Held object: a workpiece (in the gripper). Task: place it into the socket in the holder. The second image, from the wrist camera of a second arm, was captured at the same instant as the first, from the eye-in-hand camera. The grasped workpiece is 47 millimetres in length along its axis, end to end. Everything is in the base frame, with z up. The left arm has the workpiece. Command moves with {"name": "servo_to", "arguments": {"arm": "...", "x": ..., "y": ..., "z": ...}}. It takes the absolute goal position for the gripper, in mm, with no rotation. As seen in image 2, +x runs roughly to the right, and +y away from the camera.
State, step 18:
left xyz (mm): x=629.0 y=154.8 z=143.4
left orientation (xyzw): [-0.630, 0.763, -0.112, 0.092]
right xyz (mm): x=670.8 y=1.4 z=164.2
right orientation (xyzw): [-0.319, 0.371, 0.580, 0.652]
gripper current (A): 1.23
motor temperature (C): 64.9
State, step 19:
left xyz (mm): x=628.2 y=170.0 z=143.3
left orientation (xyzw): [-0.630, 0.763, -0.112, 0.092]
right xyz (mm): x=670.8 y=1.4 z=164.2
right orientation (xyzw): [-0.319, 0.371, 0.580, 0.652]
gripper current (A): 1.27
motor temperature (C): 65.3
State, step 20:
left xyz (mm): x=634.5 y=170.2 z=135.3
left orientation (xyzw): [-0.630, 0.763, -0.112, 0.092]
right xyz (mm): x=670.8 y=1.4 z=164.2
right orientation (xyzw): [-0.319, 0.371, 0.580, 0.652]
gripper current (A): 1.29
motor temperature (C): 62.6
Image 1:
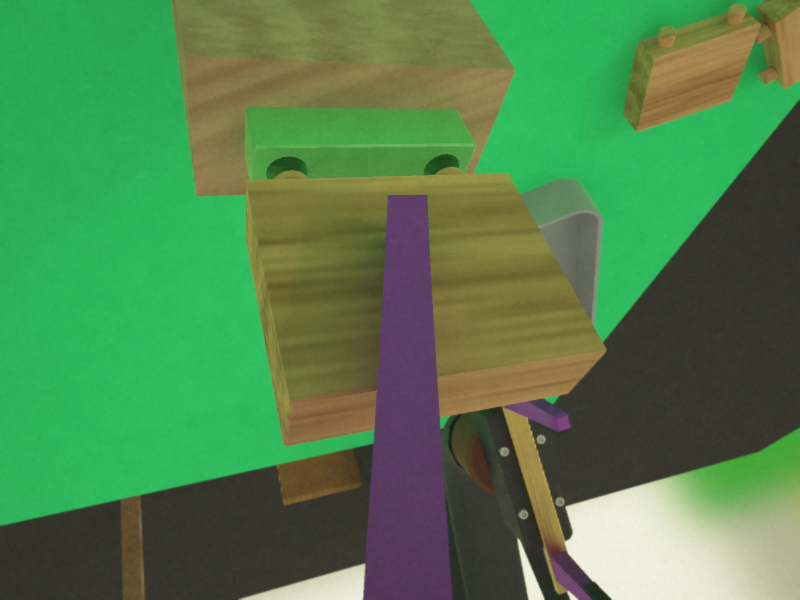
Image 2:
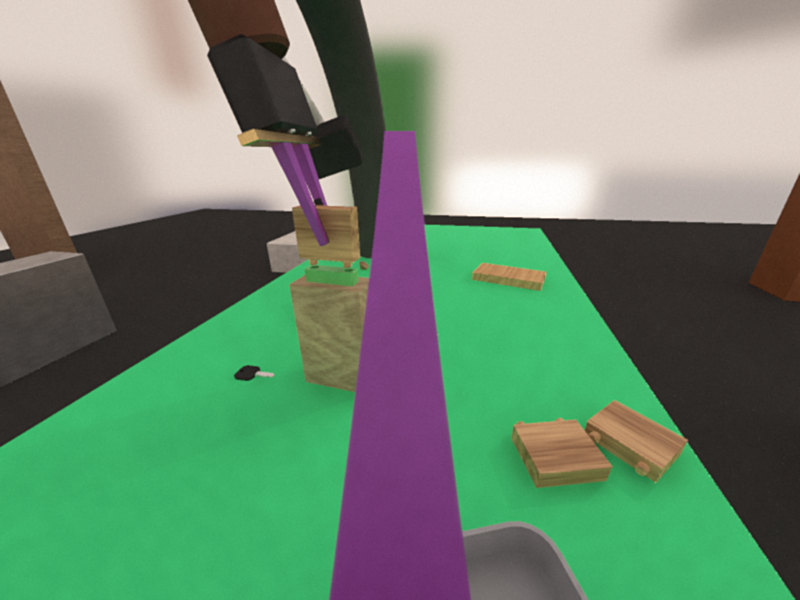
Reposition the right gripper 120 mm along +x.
{"name": "servo_to", "arguments": {"arm": "right", "x": 790.8, "y": 1.4, "z": 164.2}}
